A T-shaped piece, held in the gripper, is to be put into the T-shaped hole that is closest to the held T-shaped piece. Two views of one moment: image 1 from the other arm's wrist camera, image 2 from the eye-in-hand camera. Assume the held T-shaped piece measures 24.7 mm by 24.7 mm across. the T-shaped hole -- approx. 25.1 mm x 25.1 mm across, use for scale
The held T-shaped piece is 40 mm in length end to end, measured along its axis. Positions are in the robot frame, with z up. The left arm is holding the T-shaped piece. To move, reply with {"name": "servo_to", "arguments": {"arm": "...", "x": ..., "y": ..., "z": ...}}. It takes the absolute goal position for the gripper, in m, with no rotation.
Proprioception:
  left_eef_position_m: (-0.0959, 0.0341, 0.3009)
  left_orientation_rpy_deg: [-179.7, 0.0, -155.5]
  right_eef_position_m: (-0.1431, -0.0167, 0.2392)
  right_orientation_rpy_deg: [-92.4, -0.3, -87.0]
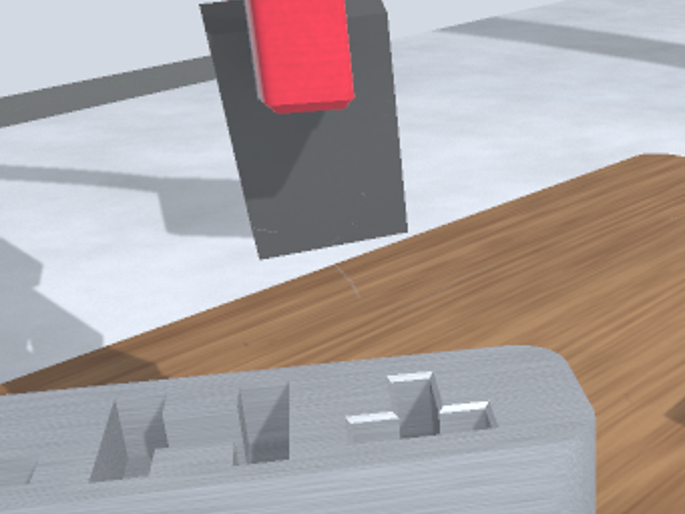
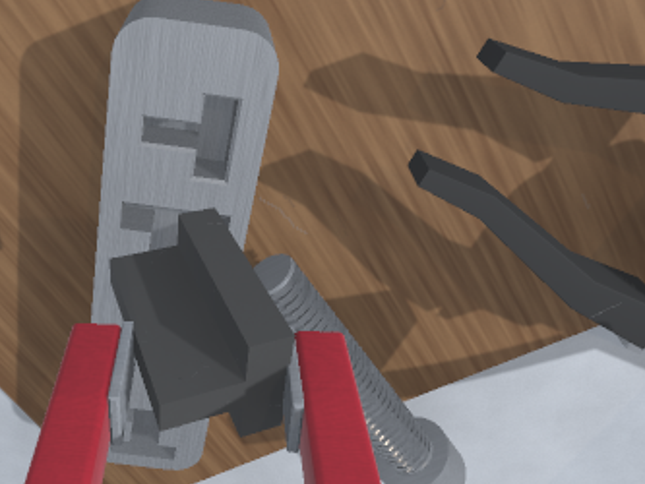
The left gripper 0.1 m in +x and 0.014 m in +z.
{"name": "servo_to", "arguments": {"arm": "left", "x": 0.0041, "y": 0.0341, "z": 0.3149}}

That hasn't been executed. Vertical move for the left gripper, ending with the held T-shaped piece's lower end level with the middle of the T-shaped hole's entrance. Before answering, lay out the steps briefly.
Now at (-0.0959, 0.0341, 0.3009)
Move by (0.0000, 0.0000, -0.0400)
x: -0.0959 + 0.0000 = -0.0959
y: 0.0341 + 0.0000 = 0.0341
z: 0.3009 - 0.0400 = 0.2609
So: {"name": "servo_to", "arguments": {"arm": "left", "x": -0.0959, "y": 0.0341, "z": 0.2609}}
